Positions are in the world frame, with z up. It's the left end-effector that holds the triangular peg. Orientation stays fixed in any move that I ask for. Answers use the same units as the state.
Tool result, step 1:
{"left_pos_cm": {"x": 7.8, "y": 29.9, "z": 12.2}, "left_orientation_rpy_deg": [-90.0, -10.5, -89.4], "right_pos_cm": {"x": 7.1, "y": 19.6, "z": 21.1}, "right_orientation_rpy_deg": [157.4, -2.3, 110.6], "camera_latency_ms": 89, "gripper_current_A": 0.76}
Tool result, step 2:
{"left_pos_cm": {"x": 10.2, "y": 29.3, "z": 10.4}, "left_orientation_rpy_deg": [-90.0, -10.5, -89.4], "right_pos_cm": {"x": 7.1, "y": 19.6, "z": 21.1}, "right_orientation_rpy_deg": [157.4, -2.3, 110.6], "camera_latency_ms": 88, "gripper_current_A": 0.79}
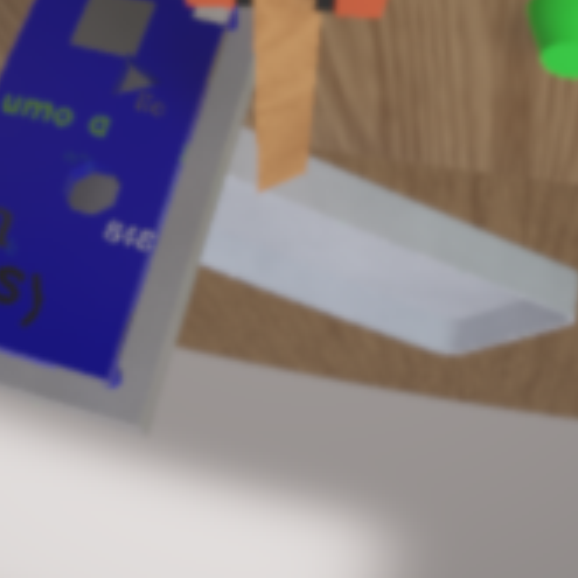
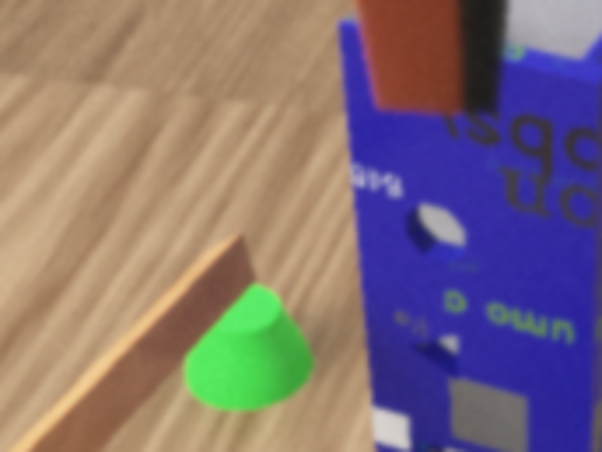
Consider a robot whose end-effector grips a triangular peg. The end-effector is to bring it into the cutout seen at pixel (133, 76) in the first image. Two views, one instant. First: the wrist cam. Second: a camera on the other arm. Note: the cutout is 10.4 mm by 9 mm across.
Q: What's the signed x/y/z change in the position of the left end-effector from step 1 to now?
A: {"x": 2.4, "y": -0.6, "z": -1.8}
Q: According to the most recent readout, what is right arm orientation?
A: [157.4, -2.3, 110.6]
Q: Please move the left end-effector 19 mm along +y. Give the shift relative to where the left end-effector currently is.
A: {"x": 0.0, "y": 1.9, "z": 0.0}
